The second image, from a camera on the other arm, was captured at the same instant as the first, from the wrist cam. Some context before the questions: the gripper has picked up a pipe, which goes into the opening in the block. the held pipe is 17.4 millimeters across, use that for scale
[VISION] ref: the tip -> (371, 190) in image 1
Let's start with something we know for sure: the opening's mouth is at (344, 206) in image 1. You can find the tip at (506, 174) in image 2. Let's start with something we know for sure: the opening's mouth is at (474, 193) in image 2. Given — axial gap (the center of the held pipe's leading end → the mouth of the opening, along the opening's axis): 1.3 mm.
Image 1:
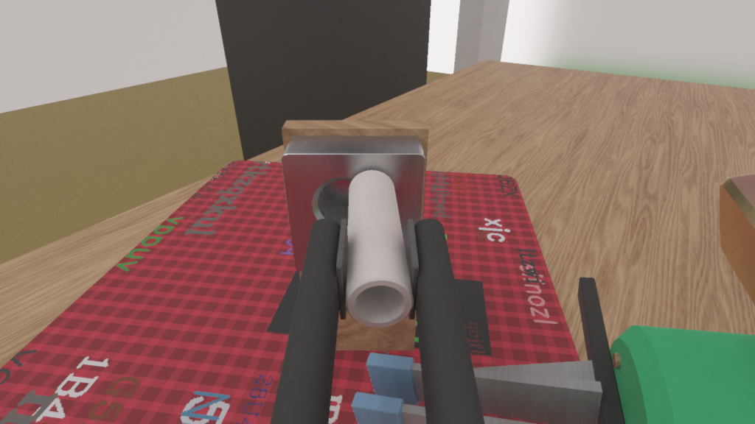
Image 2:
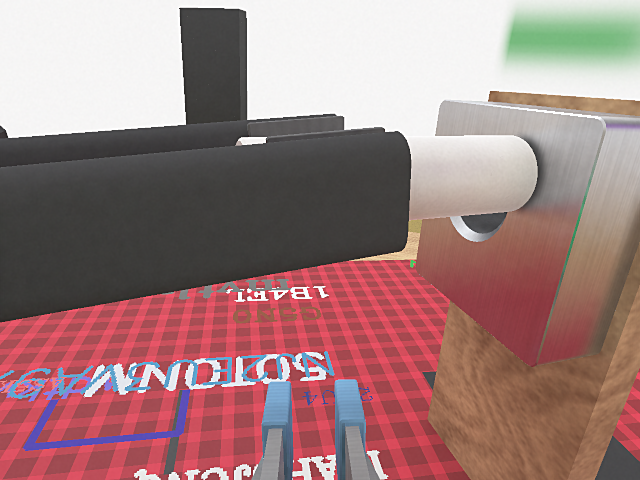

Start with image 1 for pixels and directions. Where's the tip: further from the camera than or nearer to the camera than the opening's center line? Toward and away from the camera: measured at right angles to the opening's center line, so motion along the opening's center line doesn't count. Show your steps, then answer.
Image 1: tip at (371, 190), opening at (344, 206)
Image 2: tip at (506, 174), opening at (474, 193)
Let g be the gap along the axis, d the offset away from image 1's camera, and s the offset to the right in image 1
s ≈ 10.2 mm
In image 1 it looks -7.4 mm out along the axis: 0.5 g + 0.86 d - 0.05 s = -7.4
In image 2 it looks -6.8 mm out along the axis: 0.79 g + 0.23 d - 0.57 s = -6.8
Solving: g = 1.3 mm, d = -8.8 mm
Answer: Nearer

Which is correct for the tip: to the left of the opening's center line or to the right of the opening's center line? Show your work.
Tip at (371, 190), opening at (344, 206)
Gap along the axis ≈ 1.3 mm
Pushed straight in, it lands at (371, 189)
Its miss has a component of 26.1 px to the right
Scale that way ≈ 2.57 px/mm
Offset = 26.1 / 2.57 = 10.2 mm
Answer: Right

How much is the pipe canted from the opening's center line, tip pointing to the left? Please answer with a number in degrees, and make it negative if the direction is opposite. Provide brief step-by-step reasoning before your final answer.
Tip at (371, 190)
50 mm back along its center line: (377, 276)
If it were straight, that would be at (369, 274)
The difference has a component of 8.5 px to the right
At about 3.6 px/mm, that's 8.5 / 3.6 = 2.4 mm
Its tail end leans asin(2.4 / 50) = 3° that way, so its tip points to the left
Answer: 3
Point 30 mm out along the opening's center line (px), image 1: (337, 251)
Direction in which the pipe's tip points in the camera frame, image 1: [-0.05, -0.52, 0.85]
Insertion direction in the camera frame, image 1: [0.00, -0.51, 0.86]
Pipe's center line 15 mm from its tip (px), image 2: (452, 176)
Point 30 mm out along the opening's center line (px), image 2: (369, 197)
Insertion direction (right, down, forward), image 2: [0.95, -0.06, 0.30]
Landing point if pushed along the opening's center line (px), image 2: (510, 174)

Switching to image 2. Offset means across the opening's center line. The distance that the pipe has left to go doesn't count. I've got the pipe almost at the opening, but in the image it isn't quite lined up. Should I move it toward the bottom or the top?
bottom

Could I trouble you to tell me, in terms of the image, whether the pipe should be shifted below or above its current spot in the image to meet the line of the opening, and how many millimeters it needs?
Below, 4.5 mm
